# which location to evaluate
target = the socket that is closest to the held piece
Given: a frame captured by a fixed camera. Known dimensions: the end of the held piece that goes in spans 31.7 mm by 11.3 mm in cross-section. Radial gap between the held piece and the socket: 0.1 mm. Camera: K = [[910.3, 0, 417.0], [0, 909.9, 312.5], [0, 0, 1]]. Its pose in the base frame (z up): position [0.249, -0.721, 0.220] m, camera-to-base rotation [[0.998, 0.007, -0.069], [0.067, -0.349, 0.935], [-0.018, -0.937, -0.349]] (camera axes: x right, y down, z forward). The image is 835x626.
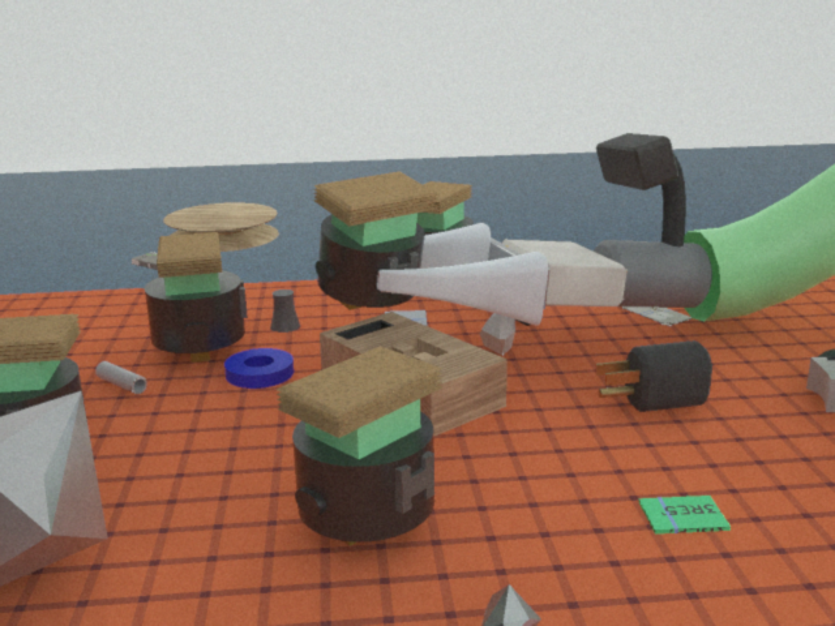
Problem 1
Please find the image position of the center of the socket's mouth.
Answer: (364, 329)
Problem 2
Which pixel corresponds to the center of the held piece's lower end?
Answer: (366, 300)
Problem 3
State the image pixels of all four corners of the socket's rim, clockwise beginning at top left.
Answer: (336, 333), (380, 320), (392, 325), (348, 339)
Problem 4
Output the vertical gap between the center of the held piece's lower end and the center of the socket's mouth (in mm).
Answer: 15.7 mm
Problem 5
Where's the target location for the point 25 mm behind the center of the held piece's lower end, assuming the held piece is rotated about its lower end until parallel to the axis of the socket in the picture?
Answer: (364, 259)
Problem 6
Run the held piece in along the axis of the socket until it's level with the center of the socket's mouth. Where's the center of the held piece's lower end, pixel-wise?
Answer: (367, 326)
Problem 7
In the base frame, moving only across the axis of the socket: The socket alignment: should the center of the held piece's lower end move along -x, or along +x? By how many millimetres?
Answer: -x, 0.8 mm
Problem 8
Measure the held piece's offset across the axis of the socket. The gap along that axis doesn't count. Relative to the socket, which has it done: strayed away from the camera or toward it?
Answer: away
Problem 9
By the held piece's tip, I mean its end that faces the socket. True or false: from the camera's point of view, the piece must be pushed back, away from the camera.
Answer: False
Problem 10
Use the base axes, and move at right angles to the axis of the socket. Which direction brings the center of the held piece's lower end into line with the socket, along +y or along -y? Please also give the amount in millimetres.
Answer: -y, 5.4 mm
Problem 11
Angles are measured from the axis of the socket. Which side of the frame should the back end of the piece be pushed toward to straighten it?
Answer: Left
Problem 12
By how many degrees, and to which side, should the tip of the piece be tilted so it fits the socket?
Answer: 6.7° to the right
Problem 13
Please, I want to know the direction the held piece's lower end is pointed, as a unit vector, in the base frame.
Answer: [-0.14, 0.14, -0.98]
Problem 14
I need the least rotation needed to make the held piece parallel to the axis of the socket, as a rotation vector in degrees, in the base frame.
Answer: [-8, -8, 0]
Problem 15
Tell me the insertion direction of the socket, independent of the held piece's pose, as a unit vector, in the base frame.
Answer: [0.00, 0.00, -1.00]
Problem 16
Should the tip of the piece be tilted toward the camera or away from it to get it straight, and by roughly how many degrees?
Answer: Toward the camera, 9.4°
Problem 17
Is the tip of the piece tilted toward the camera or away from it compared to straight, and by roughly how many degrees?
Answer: Away from the camera, 9.4°
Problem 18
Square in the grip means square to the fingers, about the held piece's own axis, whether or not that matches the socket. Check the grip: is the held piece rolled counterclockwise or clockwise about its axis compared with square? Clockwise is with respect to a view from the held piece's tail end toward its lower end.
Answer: counterclockwise
